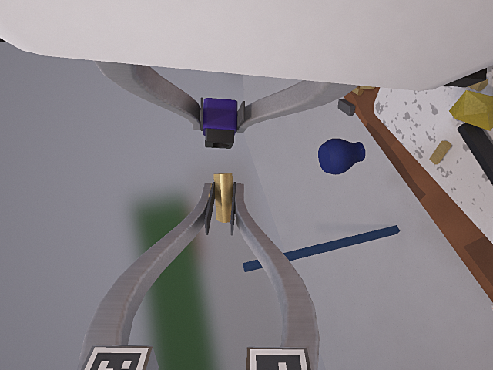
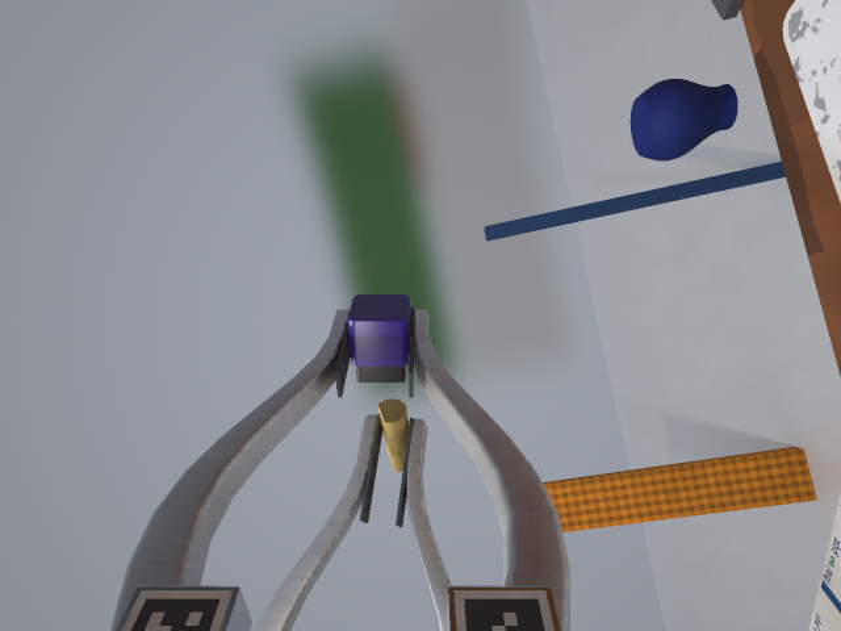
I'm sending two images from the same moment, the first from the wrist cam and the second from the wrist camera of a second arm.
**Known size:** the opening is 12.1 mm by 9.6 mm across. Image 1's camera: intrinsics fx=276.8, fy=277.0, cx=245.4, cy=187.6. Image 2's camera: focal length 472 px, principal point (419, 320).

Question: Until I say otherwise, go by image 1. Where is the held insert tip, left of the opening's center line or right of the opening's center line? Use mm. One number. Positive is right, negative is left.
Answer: 2.2
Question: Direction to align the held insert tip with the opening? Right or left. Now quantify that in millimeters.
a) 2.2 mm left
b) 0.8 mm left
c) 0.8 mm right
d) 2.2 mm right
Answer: a
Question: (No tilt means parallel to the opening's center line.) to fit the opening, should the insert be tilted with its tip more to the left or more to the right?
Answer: right
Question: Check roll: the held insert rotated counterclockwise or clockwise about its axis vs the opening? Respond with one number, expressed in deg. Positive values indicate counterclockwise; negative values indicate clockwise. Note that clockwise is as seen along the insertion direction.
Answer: -19
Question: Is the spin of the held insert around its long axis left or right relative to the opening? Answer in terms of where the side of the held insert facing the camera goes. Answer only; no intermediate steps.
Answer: Right
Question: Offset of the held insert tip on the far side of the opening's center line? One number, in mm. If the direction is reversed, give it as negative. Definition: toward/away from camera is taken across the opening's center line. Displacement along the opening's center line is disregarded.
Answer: -1.2
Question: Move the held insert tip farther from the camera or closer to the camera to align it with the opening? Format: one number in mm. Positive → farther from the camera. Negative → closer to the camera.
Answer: 1.2
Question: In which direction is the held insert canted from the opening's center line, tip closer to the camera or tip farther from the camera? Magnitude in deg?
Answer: Closer, 8°
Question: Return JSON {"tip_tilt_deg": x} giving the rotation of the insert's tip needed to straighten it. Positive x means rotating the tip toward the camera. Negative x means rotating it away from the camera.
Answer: {"tip_tilt_deg": -8}
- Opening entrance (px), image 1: (218, 145)
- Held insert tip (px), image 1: (222, 173)
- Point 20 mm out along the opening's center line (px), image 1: (218, 180)
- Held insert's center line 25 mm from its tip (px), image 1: (224, 217)
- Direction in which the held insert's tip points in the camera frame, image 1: [-0.05, -0.99, -0.09]
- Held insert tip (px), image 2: (390, 410)
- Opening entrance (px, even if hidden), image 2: (382, 369)
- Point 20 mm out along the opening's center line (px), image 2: (384, 416)
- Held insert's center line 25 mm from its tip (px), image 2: (398, 456)
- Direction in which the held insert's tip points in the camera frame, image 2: [-0.09, -0.81, -0.58]
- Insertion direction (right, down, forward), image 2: [0.00, -0.89, -0.46]
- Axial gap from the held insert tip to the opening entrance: 16.4 mm
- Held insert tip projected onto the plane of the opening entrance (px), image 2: (388, 371)
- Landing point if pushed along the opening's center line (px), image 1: (222, 145)
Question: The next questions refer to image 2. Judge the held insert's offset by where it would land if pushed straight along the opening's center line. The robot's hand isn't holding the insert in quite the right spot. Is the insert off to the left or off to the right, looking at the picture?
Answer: It's off to the right.
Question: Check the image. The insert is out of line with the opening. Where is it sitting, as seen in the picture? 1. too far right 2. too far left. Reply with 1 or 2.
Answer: 1
